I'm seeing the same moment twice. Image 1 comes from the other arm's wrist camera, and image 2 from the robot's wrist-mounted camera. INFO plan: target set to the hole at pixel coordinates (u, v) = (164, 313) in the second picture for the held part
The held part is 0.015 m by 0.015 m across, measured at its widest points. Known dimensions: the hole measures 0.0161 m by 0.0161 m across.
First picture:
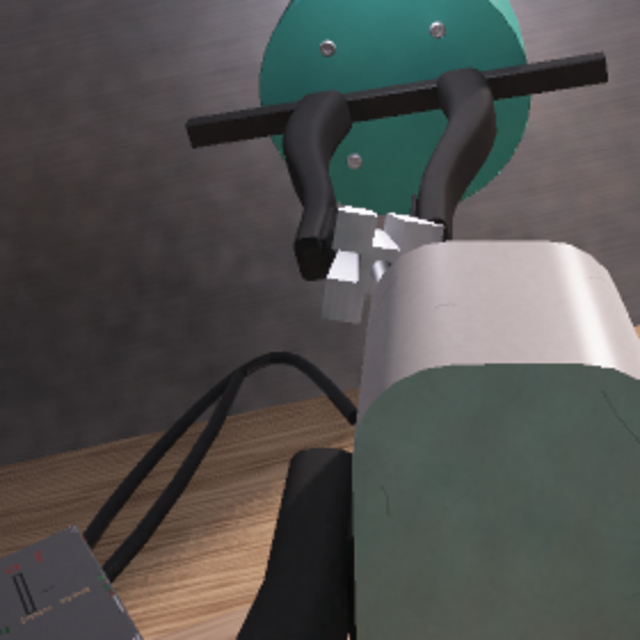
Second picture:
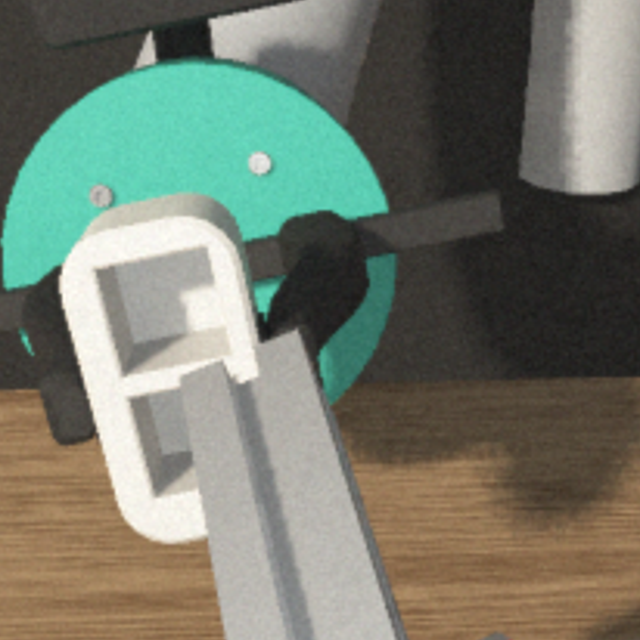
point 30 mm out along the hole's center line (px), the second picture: (149, 371)
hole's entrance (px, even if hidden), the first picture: (486, 351)

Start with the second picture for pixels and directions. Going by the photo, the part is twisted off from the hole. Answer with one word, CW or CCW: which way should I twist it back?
CW

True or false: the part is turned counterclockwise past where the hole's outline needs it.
True
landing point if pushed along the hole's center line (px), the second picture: (257, 334)
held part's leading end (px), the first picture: (382, 271)

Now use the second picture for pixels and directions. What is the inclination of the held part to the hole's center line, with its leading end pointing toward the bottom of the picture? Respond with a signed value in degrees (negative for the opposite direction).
-20
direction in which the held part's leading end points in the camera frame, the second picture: [-0.19, -0.64, 0.75]

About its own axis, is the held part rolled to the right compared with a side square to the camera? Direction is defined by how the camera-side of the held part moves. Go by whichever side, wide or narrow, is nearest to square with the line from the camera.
no

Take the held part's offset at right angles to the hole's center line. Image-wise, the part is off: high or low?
Low

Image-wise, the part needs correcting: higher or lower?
Higher

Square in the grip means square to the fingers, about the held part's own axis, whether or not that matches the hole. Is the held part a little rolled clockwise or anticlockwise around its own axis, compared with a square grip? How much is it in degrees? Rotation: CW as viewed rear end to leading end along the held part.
anticlockwise, 18°
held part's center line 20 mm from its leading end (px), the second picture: (287, 507)
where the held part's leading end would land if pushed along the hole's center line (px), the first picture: (370, 399)
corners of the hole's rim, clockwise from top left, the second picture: (94, 270), (207, 247), (232, 356), (122, 378)
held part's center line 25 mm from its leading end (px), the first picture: (379, 260)
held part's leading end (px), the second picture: (259, 398)

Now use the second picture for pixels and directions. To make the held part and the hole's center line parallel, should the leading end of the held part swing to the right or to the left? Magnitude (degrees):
right, 8°

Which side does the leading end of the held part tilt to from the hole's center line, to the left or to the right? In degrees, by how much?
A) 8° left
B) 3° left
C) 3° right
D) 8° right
A

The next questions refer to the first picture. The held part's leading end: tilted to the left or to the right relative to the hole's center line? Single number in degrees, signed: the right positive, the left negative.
4

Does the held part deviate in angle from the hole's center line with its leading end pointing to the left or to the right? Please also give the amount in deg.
right, 4°
